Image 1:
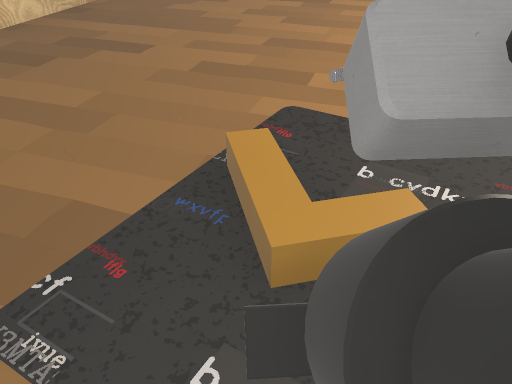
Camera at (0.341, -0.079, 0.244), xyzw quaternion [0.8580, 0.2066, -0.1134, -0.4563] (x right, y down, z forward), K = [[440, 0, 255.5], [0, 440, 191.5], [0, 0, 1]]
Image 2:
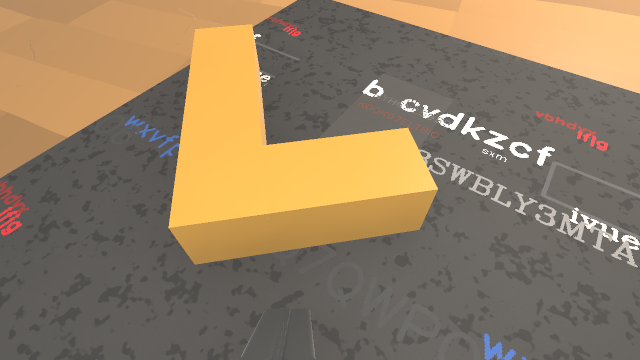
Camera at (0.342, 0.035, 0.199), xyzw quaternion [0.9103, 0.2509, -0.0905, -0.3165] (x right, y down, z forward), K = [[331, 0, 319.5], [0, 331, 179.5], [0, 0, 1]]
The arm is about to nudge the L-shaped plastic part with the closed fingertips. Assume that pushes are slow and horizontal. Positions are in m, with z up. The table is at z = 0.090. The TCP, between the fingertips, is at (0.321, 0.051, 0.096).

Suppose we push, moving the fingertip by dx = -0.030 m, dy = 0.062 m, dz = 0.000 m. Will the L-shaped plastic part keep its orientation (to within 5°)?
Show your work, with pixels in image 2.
The push goes from (287, 334) to (312, 157).
In image 2, it goes mostly up.
The center of mass is at (260, 140). Projected to the push's height, it's at (262, 151).
The push's line passes right of the center of mass.
Pushing up, right of the center of mass, turns it counterclockwise.
Answer: No.
